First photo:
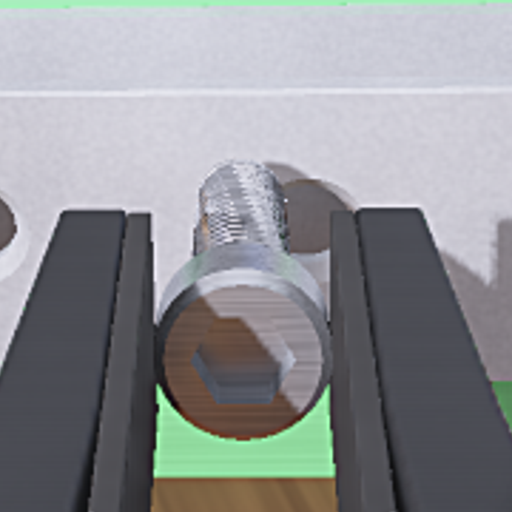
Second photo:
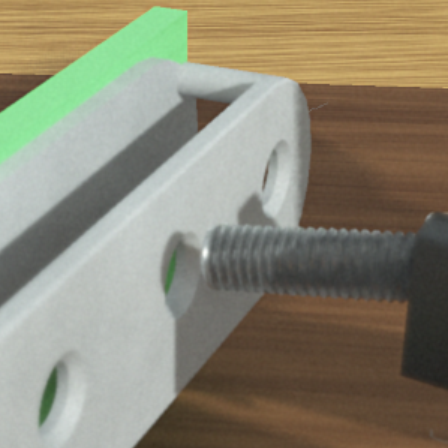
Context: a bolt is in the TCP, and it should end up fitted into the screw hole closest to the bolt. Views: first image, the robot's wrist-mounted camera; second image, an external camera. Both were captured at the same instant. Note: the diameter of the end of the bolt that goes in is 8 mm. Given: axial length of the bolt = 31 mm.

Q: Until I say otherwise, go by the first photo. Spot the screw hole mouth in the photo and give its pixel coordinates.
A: (308, 231)
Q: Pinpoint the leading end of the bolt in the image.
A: (240, 199)
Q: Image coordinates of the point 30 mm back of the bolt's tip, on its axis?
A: (242, 351)
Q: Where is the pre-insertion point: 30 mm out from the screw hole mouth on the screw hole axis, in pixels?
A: (326, 438)
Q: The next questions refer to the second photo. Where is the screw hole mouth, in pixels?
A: (183, 275)
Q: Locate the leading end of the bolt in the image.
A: (213, 256)
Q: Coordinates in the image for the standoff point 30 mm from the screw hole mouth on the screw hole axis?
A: (422, 329)
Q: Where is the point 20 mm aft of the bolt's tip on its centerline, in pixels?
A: (380, 266)
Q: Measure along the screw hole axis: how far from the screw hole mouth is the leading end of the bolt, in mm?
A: 7 mm
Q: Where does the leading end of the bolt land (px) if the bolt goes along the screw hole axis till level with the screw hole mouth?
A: (162, 245)
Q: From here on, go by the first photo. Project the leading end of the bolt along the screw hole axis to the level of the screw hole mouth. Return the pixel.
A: (240, 164)
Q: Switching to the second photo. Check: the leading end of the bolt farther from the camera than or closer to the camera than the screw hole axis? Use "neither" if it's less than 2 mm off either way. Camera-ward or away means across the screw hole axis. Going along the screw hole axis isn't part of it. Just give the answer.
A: closer
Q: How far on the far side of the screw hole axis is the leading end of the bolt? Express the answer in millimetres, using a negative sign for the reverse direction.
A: -9
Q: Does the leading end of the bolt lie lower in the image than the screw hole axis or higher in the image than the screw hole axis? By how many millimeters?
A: higher, 3 mm
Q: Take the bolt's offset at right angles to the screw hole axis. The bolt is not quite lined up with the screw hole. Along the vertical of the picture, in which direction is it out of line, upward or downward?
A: Upward
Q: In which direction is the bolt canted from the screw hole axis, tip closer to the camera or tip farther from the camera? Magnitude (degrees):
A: farther, 4°
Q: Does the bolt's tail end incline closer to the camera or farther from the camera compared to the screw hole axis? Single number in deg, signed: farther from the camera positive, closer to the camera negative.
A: -4
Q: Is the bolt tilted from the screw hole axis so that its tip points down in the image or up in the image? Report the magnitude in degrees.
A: down, 8°
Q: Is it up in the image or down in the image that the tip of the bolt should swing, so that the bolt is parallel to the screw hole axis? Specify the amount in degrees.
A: up, 8°
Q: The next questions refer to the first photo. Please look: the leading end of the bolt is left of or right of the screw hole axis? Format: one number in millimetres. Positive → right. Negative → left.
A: -6
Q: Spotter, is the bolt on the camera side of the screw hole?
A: Yes
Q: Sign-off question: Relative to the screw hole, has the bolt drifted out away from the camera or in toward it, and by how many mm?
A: In toward the camera, 7 mm
